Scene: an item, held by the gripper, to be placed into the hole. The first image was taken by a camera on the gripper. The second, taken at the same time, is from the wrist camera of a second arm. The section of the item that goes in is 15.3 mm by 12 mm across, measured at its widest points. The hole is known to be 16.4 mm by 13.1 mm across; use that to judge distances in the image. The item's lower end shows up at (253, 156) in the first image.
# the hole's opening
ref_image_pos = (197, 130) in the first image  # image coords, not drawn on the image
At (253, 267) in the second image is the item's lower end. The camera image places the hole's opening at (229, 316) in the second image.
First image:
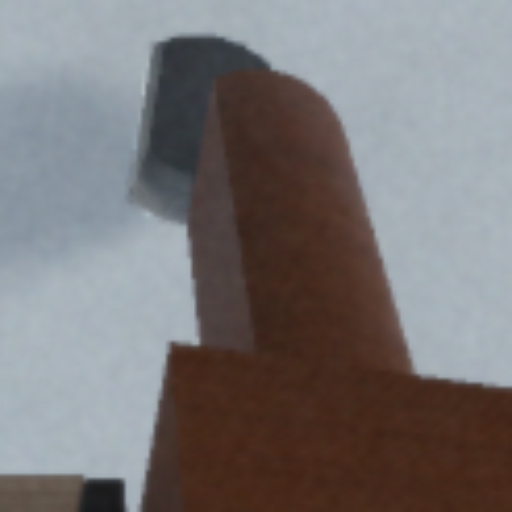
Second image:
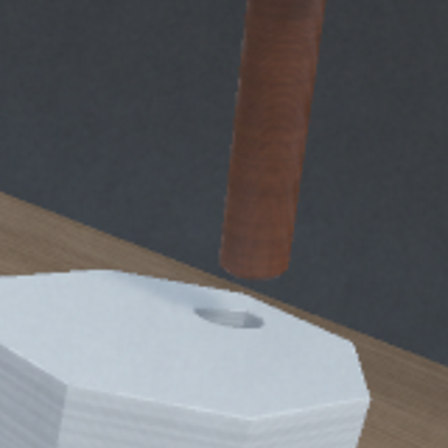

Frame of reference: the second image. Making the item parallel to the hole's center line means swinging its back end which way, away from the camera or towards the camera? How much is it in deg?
10° away

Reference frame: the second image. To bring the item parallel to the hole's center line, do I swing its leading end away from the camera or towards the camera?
Towards

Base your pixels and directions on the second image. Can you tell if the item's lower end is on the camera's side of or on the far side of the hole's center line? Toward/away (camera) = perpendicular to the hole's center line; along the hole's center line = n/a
Camera's side

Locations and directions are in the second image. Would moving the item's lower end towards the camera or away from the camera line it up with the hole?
Away

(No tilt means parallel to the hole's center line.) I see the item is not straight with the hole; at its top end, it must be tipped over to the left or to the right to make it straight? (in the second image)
It must be tipped to the right.

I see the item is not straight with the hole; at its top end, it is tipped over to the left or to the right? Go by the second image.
It is tipped to the left.

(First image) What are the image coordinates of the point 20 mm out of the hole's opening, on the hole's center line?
(187, 164)

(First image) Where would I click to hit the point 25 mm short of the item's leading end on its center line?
(273, 267)

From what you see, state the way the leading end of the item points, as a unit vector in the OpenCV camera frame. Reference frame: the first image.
[-0.09, -0.20, 0.98]

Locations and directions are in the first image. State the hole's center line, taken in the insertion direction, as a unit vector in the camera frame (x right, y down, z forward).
[-0.01, -0.02, 1.00]

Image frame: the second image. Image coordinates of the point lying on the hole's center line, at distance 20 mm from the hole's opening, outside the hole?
(248, 233)

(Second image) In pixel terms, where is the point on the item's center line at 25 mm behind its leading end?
(266, 161)

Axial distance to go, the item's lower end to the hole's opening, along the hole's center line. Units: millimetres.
13.5 mm

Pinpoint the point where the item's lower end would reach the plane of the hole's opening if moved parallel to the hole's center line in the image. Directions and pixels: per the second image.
(239, 323)

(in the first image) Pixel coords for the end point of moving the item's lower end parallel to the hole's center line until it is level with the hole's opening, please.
(256, 133)
